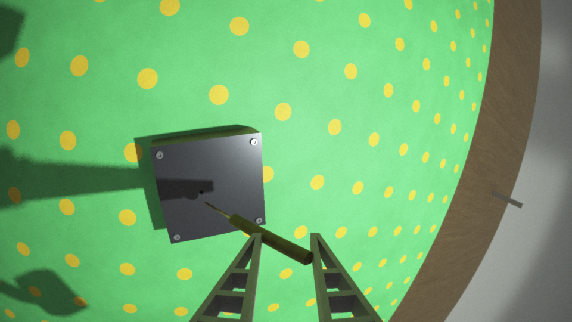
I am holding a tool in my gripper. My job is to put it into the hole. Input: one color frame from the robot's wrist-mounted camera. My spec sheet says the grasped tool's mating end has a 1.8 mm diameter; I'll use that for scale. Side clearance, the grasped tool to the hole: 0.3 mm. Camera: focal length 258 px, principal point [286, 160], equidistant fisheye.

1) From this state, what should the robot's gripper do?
Tilt the tool's rear end 25° left and 4° to the near side, pivoting on its leading end. Move the tool 3 mm to the near side. Then push it straight in.
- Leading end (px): [204, 201]
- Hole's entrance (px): [201, 192]
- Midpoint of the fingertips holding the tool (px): [285, 238]
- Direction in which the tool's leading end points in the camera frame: [-0.77, -0.21, 0.61]
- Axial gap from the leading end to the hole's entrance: 7 mm
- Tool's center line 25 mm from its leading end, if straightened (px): [210, 221]
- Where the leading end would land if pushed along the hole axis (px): [202, 197]
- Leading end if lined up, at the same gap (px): [202, 197]
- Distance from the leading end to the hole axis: 3 mm
